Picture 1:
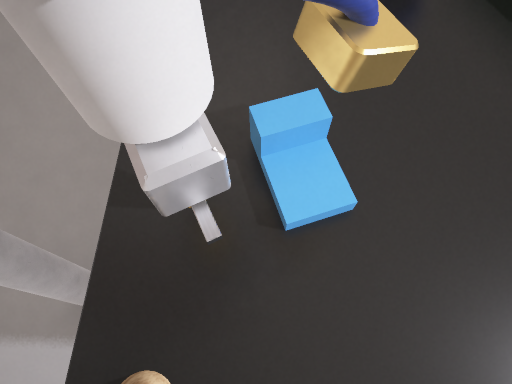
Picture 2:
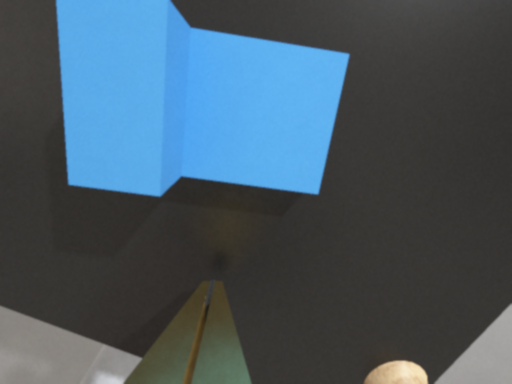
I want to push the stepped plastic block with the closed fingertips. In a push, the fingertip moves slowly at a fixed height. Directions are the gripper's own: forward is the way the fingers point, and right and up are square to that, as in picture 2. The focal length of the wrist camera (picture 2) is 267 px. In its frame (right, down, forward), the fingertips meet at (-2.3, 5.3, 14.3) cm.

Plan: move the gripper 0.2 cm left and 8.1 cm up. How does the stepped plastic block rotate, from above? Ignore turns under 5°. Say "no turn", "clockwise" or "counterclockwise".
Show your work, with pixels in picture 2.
The push goes from (213, 291) to (200, 136).
In picture 2, it goes mostly up.
The center of mass is at (195, 109).
The push's line passes through the center of mass.
Pushing up, through the center of mass, slides it with almost no turn.
Answer: no turn
